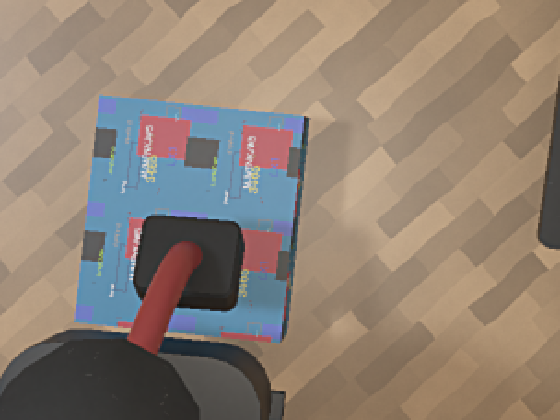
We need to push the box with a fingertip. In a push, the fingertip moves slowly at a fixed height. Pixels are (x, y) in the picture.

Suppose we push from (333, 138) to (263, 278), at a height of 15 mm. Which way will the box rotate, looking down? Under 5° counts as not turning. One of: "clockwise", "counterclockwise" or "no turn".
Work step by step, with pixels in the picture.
In the picture, it goes mostly down.
The center of mass is at (195, 216).
The push's line passes right of the center of mass.
Pushing down, right of the center of mass, turns it clockwise.
Answer: clockwise
